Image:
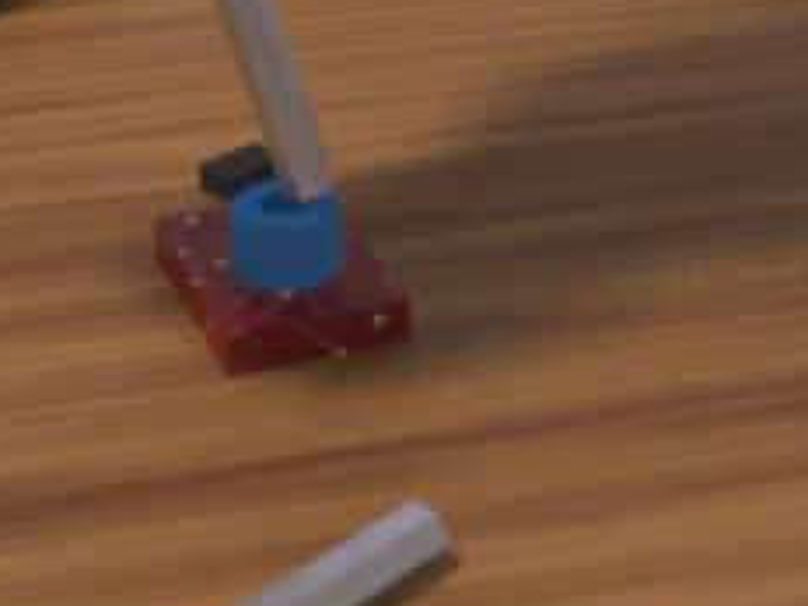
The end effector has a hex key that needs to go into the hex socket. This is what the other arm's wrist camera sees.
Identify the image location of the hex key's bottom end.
(312, 192)
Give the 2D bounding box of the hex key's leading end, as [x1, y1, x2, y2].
[291, 182, 333, 203]
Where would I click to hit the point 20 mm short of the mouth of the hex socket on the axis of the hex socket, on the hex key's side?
(281, 70)
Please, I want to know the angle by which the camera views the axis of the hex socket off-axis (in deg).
64
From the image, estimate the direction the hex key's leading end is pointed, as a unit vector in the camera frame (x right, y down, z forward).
[0.32, 0.92, 0.23]
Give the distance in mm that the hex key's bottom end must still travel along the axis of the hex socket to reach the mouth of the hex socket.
1 mm
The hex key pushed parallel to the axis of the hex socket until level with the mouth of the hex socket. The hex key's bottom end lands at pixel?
(312, 199)
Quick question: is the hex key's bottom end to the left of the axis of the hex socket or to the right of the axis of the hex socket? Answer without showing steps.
Right
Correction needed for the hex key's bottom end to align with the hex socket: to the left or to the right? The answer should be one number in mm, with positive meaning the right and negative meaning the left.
-4
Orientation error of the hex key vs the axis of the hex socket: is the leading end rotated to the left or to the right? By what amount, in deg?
17° right
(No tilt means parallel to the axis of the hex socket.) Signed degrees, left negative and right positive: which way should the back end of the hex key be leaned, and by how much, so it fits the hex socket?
+17°
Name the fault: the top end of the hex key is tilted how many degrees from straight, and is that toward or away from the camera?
6 degrees away from the camera
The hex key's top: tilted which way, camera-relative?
Away from the camera.
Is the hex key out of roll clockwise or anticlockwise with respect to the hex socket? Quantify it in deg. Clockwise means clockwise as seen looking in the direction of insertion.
Unclear from this view: somewhere between 4° clockwise and 26° anticlockwise. A closer look or another angle would help.
